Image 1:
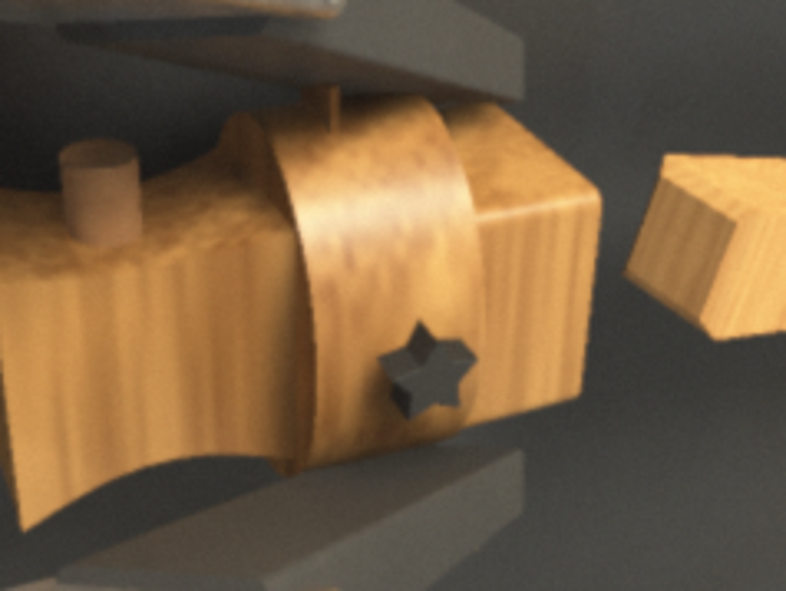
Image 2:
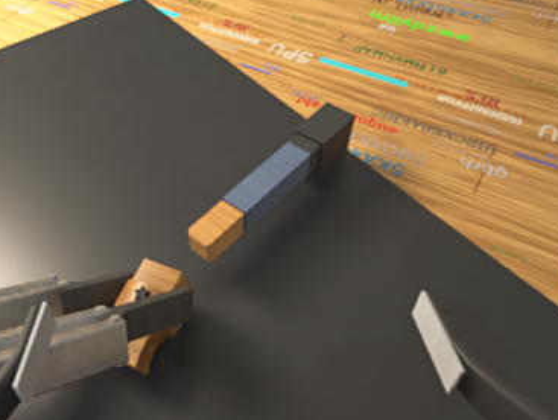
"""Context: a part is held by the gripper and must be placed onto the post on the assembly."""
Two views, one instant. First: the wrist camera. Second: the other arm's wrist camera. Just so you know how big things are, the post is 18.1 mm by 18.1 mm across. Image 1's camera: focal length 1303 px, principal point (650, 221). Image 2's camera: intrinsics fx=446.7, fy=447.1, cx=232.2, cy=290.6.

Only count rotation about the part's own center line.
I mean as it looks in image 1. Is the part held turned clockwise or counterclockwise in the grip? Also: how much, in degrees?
clockwise, 27°

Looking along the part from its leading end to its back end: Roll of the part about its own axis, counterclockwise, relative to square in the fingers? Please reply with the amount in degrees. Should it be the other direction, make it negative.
27
